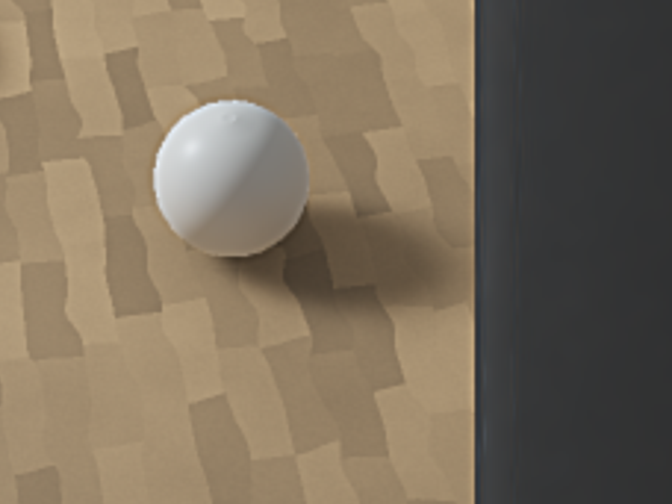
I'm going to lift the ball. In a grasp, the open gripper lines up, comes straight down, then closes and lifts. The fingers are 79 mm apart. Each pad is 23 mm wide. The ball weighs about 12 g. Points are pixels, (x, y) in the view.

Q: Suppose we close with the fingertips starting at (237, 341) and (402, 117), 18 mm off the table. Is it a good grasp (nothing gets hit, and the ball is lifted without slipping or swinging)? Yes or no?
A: No
